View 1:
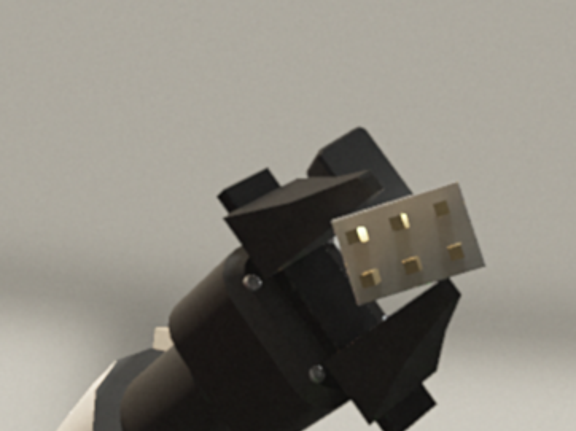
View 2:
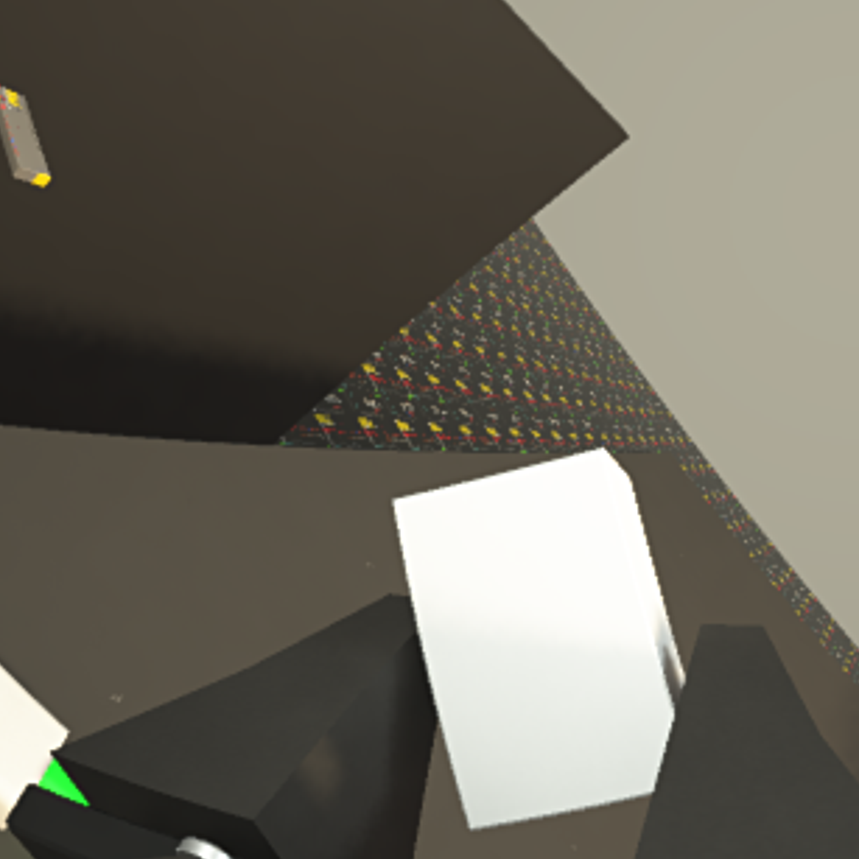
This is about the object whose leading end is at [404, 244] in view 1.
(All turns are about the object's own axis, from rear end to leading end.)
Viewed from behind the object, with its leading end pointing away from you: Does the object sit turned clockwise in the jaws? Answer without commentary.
no

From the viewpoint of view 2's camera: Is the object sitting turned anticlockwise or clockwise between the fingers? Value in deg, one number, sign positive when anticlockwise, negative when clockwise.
18
